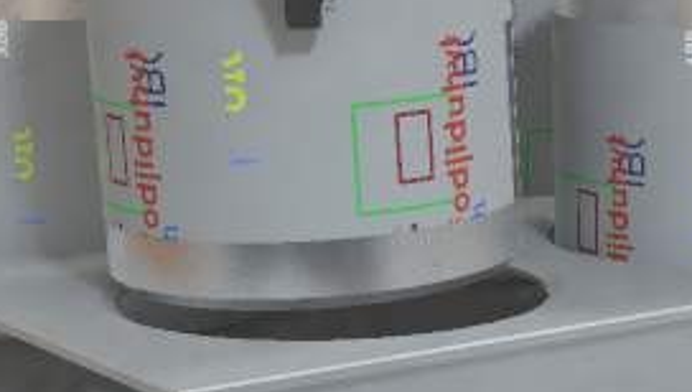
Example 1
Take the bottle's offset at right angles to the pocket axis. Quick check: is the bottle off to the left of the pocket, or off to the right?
It's off to the left.
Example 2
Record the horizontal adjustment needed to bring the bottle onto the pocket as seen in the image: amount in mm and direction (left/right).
2.1 mm right
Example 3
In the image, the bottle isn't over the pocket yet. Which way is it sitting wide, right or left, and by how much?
Left, 2.1 mm
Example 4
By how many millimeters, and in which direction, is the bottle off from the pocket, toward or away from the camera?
5.4 mm away from the camera
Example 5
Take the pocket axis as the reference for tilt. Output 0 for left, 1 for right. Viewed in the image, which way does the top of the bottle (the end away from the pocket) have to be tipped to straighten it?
1
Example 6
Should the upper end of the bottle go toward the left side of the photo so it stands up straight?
No
